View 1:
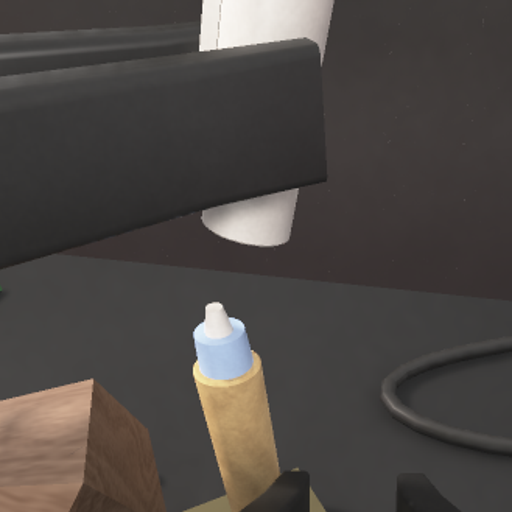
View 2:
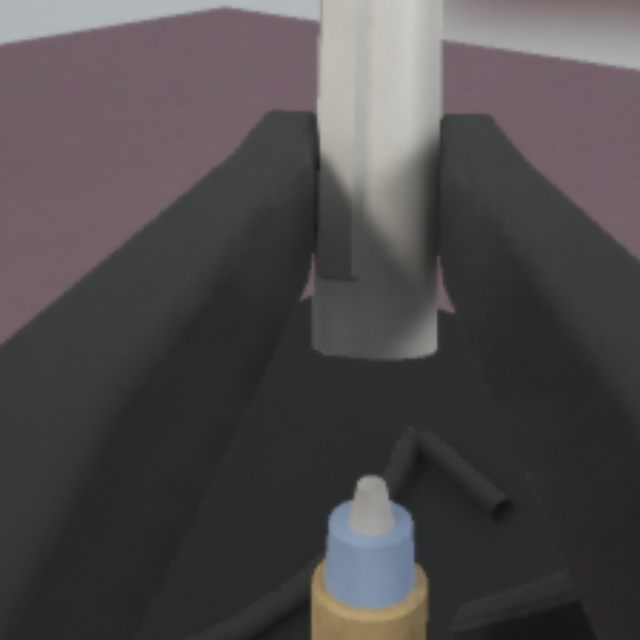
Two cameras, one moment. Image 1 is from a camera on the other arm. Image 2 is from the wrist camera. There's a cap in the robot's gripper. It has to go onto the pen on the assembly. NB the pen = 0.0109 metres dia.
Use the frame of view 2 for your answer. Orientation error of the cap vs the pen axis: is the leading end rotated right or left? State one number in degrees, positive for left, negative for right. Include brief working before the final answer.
Leading end at (374, 349)
30 mm back along its center line: (379, 103)
If it were straight, that would be at (378, 110)
The difference has a component of 0.1 px right
At about 8.43 px/mm, that's 0.1 / 8.43 = 0.0 mm
Its top leans asin(0.0 / 30) = 0° that way
Answer: 0

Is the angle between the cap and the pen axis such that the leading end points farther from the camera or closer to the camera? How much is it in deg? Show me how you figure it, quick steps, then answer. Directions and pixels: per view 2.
If it were straight, the cap would be seen about 63° from end-on
It's seen about 81° from end-on
Its top leans 81 - 63 = 18° farther from the camera, so its leading end points closer to the camera
Answer: Closer, 18 degrees

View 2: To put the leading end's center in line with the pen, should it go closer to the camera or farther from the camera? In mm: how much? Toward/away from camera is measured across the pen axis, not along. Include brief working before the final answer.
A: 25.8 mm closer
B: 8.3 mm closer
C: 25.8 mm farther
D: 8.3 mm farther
View 2: leading end at (374, 349), pen at (371, 484)
View 1: leading end at (246, 229), pen at (213, 307)
Let g be the gap along the axis, d the offset away from view 2's camera, and s the offset to the right in view 2
s ≈ 0.0 mm
In view 2 it looks 15.5 mm out along the axis: 0.84 g + 0.54 d = 15.5
In view 1 it looks 8.3 mm across the axis (right is positive): 1.0 d + 0.09 s = 8.3
Solving: g = 13.1 mm, d = 8.3 mm
Answer: B
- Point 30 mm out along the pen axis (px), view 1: (173, 126)
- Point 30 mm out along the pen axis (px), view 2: (376, 243)
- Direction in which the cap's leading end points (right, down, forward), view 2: [-0.02, 1.00, -0.06]
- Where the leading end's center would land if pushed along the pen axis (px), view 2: (372, 445)
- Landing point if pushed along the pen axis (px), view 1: (257, 297)
